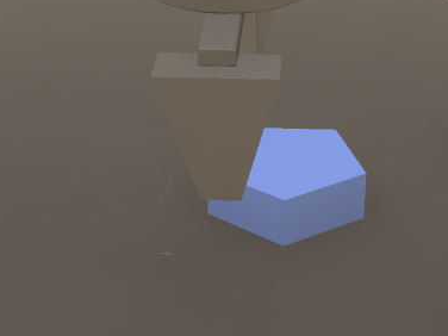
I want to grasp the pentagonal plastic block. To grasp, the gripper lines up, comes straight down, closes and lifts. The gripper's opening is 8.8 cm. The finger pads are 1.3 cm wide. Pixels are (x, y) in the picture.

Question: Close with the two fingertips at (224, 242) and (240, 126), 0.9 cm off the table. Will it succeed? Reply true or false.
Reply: true
